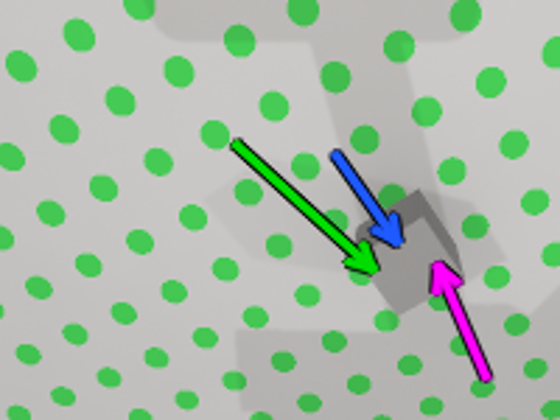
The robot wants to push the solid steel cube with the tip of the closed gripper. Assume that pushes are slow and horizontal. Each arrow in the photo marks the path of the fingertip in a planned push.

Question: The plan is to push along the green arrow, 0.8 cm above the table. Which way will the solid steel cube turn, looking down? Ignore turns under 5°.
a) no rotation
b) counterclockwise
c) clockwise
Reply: b
